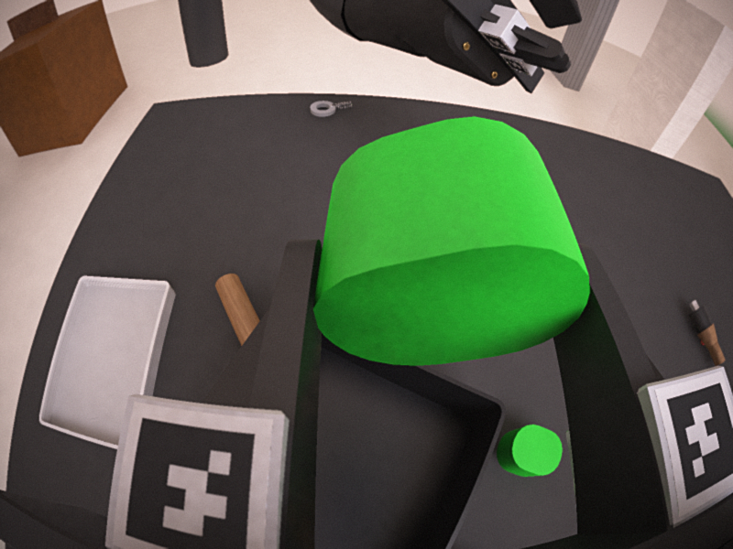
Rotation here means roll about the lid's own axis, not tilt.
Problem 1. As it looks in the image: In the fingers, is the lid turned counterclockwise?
Yes

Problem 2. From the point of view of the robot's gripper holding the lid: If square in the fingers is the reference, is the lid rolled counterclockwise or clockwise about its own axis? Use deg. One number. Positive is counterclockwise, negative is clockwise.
23

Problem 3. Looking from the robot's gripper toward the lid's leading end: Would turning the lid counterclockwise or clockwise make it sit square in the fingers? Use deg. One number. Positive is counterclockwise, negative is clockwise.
-23

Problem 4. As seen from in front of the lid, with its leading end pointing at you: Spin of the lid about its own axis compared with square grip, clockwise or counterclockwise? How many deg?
Clockwise, 23°
